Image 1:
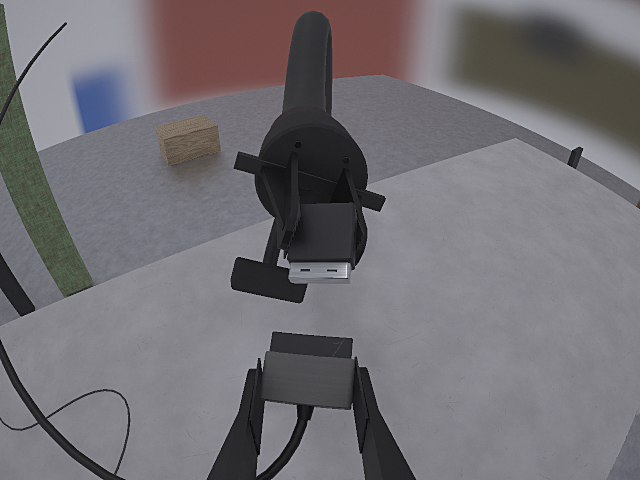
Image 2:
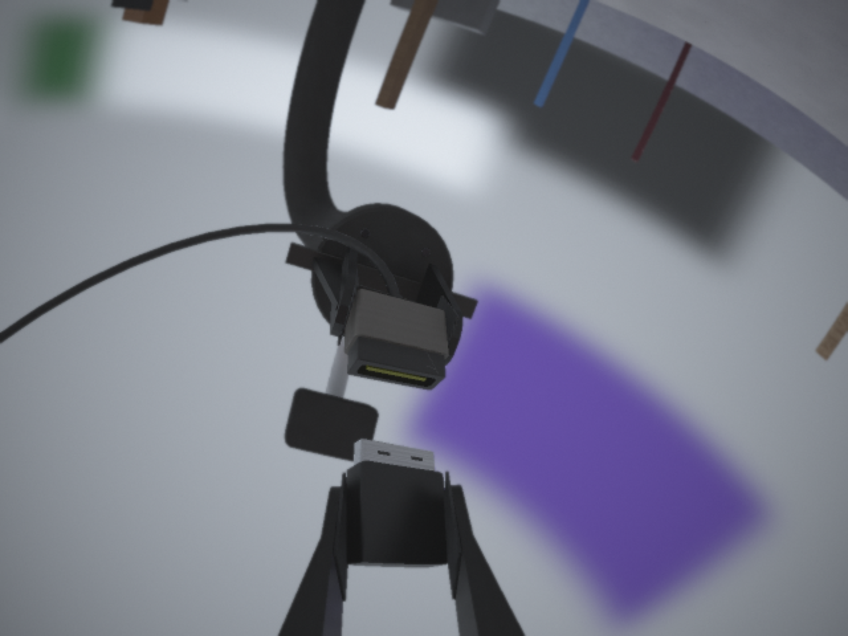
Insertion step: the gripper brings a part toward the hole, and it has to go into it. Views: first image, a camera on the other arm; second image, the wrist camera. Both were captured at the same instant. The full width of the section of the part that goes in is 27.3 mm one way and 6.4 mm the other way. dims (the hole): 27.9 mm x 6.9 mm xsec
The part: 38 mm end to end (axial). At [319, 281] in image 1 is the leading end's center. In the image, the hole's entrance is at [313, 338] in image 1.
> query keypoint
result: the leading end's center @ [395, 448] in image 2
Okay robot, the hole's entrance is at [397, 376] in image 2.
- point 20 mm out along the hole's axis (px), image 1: [318, 294]
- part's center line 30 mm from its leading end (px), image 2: [397, 540]
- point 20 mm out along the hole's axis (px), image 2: [397, 430]
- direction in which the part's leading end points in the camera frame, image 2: [-0.04, -0.81, 0.58]
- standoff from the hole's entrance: 25 mm
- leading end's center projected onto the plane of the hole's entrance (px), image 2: [394, 379]
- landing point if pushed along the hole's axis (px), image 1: [312, 337]
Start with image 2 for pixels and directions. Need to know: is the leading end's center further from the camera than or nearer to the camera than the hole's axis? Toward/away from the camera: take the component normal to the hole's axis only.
further
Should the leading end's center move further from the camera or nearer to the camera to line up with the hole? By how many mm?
nearer, 2 mm
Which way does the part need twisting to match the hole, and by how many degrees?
Counterclockwise, 7.1°
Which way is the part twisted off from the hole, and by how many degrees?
Clockwise, 7.1°
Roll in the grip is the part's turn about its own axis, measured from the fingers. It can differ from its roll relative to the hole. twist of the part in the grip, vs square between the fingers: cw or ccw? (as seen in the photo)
cw
